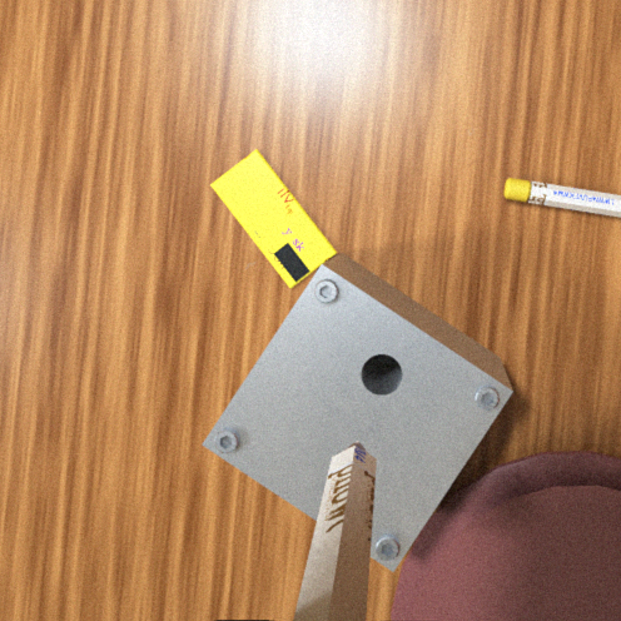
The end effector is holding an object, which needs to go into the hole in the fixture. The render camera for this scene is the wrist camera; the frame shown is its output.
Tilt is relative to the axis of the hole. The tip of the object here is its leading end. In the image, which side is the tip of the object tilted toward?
Left

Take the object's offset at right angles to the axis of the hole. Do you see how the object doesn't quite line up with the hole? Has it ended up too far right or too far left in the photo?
It's ended up too far right.

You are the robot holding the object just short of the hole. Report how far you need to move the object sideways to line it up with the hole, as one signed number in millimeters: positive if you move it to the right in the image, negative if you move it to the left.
-3.3 mm

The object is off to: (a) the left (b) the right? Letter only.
b

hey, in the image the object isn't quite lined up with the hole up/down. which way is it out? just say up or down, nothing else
up

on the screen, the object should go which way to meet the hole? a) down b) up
a

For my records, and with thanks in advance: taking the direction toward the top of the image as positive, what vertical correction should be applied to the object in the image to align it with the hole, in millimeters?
-11.7 mm
